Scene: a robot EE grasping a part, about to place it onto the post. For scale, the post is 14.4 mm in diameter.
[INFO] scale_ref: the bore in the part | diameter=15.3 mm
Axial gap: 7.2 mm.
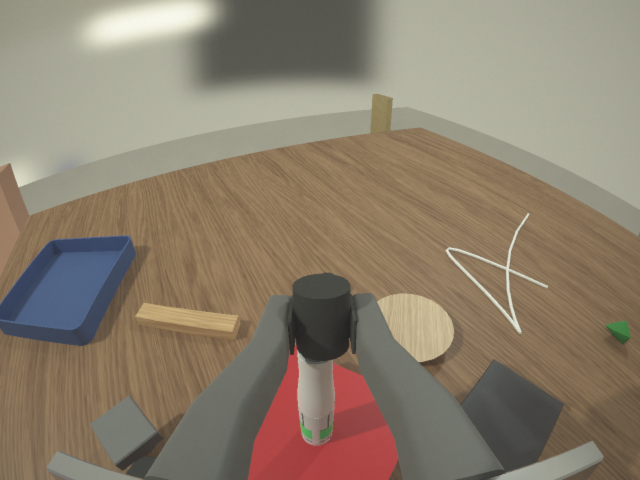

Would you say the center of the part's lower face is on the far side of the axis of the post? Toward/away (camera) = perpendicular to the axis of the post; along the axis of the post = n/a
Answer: no

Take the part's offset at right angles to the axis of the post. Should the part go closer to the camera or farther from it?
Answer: Farther

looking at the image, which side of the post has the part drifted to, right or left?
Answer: right

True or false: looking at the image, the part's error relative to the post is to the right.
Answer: True

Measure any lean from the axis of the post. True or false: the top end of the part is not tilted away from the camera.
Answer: False

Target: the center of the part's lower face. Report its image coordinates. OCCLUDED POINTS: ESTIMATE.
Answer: [322, 345]

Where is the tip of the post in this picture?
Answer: [315, 349]

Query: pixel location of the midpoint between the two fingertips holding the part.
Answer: [322, 310]

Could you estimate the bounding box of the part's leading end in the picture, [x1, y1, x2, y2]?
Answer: [296, 330, 349, 361]

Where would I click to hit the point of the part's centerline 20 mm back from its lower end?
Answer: [321, 298]

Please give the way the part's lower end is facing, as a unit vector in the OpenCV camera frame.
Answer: [0.02, 0.95, 0.30]

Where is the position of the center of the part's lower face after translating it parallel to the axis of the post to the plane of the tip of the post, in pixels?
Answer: [322, 355]
